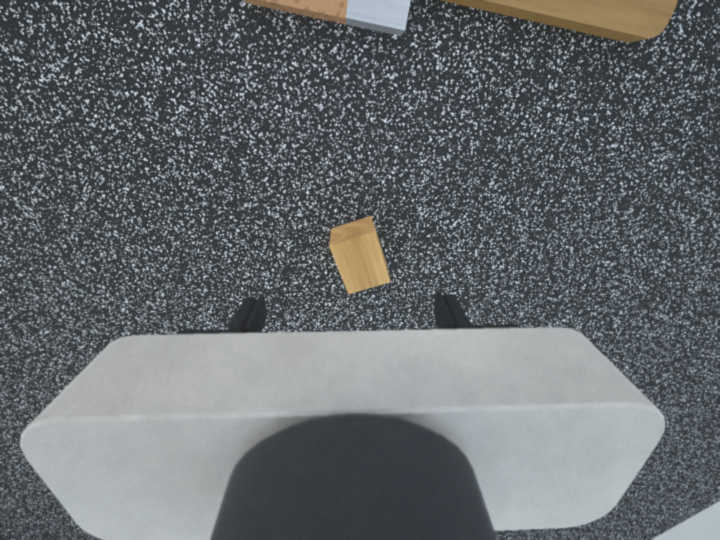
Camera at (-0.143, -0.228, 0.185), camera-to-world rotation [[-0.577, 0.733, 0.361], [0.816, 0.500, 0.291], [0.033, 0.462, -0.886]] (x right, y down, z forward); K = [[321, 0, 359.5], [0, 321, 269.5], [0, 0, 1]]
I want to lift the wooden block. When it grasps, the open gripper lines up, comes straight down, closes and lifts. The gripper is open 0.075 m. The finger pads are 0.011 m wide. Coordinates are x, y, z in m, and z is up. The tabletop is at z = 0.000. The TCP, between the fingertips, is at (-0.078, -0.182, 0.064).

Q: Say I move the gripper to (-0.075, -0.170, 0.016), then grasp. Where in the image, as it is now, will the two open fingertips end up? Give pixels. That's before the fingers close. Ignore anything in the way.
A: (300, 272) and (427, 271)

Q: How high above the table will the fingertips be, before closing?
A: 0.016 m

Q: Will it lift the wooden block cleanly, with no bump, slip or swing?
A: Yes
